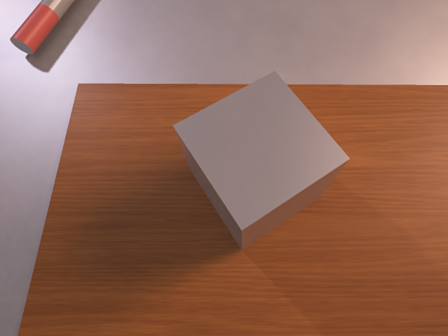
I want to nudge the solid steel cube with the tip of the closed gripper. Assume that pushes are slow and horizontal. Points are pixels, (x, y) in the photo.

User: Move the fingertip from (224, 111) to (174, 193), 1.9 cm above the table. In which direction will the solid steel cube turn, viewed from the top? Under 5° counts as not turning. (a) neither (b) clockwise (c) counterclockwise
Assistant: c

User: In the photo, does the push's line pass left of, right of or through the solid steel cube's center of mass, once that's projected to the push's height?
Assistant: Left of it

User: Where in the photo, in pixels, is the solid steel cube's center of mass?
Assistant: (257, 166)

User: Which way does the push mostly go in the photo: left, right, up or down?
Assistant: down
